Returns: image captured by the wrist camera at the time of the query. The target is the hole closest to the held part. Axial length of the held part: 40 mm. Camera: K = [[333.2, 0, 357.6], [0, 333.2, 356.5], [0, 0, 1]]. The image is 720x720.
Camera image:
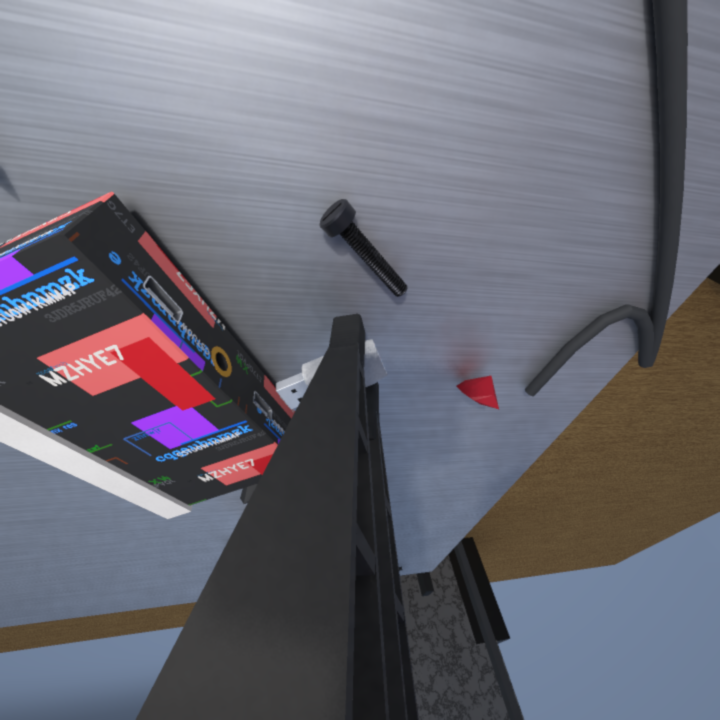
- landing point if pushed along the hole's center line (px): (262,403)
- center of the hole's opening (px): (263,406)
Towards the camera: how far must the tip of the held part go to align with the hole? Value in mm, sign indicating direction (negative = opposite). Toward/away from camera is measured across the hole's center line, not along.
0.3
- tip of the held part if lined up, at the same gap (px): (284,398)
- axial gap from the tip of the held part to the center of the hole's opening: 9.0 mm
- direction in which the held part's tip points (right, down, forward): [-0.92, 0.37, 0.09]
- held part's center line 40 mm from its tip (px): (379,357)
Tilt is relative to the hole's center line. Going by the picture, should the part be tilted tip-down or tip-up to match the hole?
tip-up
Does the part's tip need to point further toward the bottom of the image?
No
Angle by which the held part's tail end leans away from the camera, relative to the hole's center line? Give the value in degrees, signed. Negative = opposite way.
1.7
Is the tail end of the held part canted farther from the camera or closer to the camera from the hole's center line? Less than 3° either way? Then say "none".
none
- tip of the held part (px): (283,396)
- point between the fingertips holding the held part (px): (358,355)
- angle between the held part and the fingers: 103.2°
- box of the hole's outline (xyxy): [253, 391, 271, 420]
